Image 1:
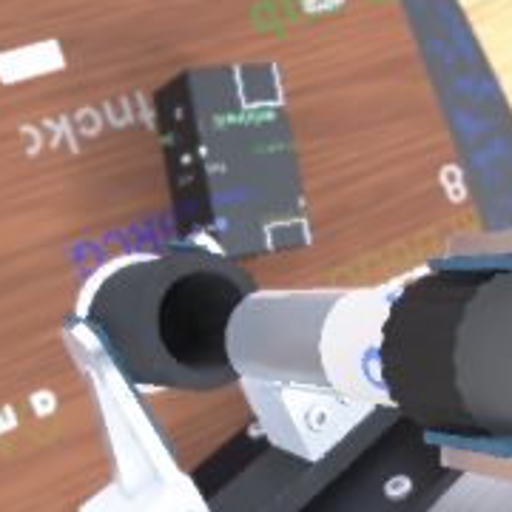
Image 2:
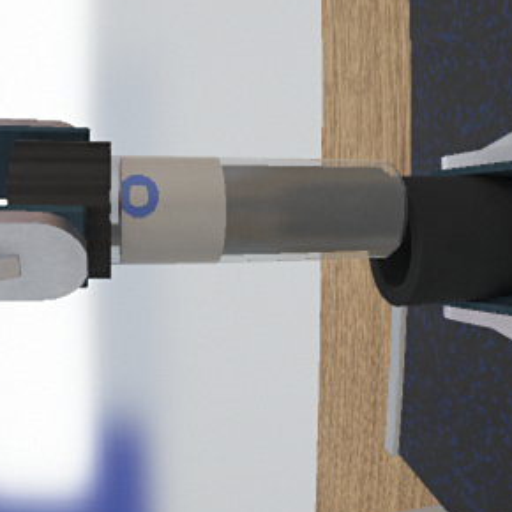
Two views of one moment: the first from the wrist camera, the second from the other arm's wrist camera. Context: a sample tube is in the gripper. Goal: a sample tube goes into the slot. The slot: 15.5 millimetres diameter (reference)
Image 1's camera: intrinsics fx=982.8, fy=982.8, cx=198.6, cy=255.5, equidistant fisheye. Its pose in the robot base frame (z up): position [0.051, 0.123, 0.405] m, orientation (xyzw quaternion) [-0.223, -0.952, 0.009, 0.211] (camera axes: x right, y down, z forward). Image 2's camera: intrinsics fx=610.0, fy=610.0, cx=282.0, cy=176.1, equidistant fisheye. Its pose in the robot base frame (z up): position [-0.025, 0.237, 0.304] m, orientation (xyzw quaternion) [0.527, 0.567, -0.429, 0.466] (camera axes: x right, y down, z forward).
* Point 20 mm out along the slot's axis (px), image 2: (272, 245)
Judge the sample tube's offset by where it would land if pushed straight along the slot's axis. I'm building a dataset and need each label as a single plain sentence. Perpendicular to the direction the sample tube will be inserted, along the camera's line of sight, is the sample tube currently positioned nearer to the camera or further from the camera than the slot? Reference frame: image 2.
It is positioned nearer to the camera.
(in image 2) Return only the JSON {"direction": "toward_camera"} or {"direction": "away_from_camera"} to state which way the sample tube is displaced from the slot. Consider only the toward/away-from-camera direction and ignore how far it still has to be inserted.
{"direction": "toward_camera"}
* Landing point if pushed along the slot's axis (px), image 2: (408, 208)
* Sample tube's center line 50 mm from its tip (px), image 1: (490, 353)
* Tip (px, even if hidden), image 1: (264, 337)
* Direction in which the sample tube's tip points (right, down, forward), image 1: [-0.45, 0.04, 0.89]
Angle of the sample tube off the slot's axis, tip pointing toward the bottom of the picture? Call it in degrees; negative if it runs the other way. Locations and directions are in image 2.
0
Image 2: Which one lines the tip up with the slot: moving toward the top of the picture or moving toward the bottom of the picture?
Down
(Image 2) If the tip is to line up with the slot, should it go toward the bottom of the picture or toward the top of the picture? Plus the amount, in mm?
Down, 5 mm
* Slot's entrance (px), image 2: (390, 241)
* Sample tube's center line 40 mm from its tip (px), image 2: (118, 209)
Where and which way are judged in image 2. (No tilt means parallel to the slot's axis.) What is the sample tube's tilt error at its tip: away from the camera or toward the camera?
The tip is off by 3° away from the camera.
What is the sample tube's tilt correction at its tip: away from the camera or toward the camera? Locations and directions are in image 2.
The tip needs 3° toward the camera.
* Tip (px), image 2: (387, 208)
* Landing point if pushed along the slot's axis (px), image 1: (254, 338)
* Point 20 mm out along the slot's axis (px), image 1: (267, 317)
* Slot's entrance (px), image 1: (205, 320)
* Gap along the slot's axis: 4 mm
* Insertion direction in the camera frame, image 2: [0.97, 0.00, 0.23]
